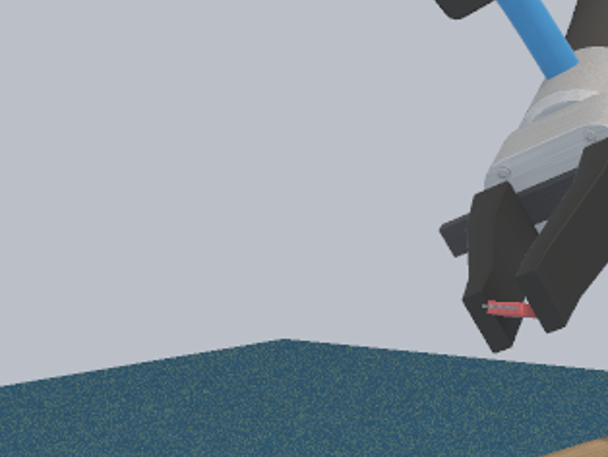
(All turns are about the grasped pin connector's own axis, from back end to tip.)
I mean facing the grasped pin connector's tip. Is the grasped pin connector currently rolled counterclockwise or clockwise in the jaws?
Clockwise
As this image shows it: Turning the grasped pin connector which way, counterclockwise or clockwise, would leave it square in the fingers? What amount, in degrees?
22° counterclockwise
